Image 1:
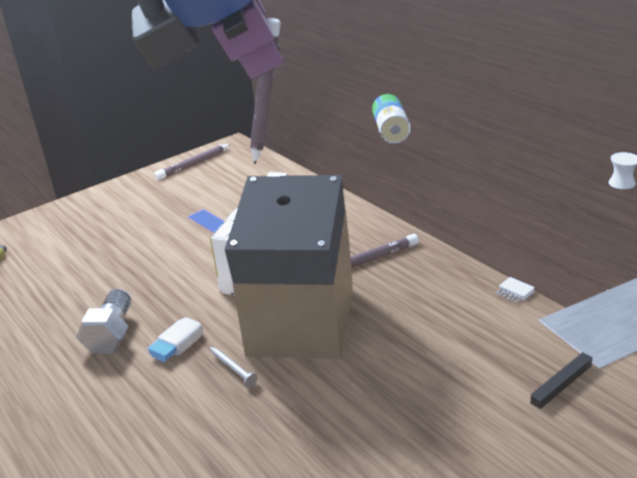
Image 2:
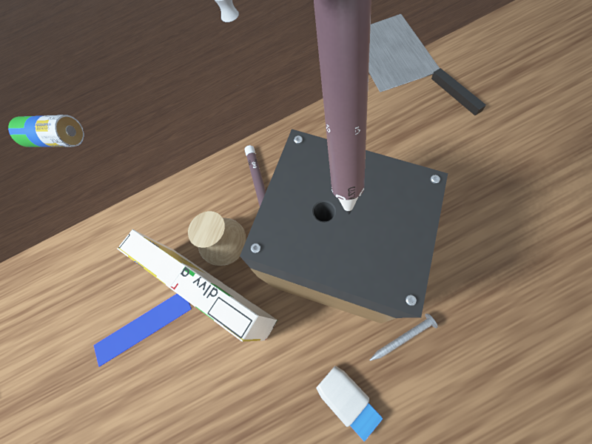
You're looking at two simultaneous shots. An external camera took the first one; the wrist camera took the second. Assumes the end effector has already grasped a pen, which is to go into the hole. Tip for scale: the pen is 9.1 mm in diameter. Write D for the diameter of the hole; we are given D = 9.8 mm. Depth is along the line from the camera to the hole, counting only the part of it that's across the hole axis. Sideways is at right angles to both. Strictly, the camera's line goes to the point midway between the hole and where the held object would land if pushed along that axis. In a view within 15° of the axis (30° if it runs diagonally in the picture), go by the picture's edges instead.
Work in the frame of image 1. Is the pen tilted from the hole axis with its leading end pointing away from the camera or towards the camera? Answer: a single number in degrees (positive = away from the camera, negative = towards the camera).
-11

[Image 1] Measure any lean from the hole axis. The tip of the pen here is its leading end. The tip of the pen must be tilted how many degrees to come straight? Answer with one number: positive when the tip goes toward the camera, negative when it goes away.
-11°

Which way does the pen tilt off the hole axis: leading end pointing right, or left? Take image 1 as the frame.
Left

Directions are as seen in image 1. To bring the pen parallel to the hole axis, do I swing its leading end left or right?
Right

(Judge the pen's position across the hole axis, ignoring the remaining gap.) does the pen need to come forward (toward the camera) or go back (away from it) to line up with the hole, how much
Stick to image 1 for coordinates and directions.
back, 4 mm

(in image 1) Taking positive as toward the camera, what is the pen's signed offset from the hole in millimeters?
+4 mm
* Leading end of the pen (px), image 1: (254, 164)
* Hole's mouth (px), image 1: (283, 200)
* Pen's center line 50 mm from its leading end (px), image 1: (263, 92)
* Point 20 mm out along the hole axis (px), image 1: (279, 177)
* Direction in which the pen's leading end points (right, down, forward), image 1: [-0.16, 0.87, 0.46]
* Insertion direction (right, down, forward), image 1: [0.10, 0.75, 0.65]
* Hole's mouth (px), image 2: (324, 211)
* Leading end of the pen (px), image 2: (348, 213)
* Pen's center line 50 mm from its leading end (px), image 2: (343, 43)
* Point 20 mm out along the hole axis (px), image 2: (328, 193)
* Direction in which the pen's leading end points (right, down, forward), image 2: [0.17, 0.58, 0.80]
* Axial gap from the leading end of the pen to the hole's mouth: 38 mm
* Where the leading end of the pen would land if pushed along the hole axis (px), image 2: (333, 243)
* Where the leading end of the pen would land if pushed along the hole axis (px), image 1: (263, 208)

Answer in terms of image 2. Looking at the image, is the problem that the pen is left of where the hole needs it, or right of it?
It's right of it.
